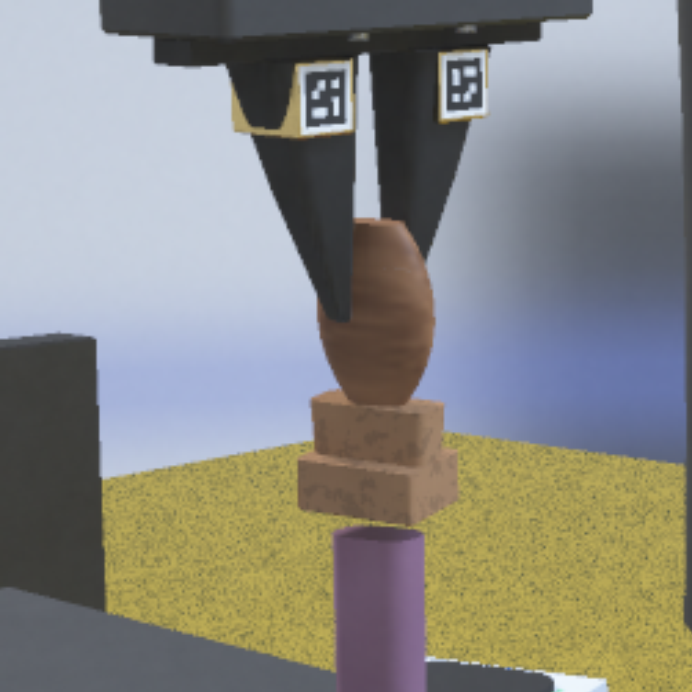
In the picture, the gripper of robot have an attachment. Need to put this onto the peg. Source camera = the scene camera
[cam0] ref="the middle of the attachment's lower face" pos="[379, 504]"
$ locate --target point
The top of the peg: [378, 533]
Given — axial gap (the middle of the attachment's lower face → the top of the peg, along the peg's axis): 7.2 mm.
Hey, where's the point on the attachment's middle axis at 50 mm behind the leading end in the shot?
[375, 304]
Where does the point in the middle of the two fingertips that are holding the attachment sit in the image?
[369, 315]
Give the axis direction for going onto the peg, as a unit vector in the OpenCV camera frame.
[0.01, 0.99, 0.13]
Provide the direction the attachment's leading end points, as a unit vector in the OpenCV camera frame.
[-0.01, 0.97, 0.23]
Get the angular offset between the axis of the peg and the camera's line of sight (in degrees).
77°
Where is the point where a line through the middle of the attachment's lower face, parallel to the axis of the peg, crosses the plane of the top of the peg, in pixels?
[379, 533]
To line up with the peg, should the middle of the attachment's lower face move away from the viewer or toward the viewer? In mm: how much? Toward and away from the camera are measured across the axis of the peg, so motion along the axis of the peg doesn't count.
Can't tell exactly from this view: probably between 5.0 mm toward and 8.0 mm away. I'd look again from closer, or from another side.
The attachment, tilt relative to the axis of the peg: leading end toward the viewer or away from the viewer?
Away
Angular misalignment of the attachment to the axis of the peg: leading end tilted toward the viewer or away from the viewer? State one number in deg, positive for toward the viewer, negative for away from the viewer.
-6
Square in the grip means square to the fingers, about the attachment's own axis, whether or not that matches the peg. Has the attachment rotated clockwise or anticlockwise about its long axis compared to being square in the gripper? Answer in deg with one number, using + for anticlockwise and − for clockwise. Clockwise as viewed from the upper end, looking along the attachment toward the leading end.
+16
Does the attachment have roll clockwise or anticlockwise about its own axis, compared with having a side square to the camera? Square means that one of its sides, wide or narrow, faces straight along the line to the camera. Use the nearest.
Clockwise
